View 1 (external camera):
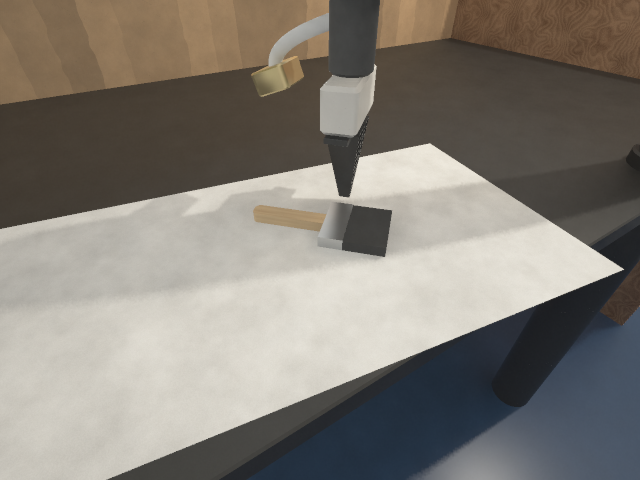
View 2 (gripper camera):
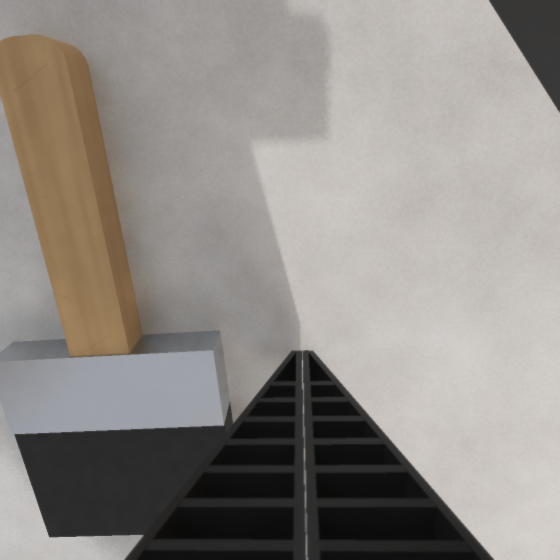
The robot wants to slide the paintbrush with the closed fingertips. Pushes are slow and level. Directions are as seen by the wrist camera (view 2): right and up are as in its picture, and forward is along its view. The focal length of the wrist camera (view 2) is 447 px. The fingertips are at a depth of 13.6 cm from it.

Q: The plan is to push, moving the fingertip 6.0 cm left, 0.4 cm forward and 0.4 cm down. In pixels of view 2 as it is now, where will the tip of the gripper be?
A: (109, 378)

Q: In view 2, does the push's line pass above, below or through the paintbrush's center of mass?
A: Through it

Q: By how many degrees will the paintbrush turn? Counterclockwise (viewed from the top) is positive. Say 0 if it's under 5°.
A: 0
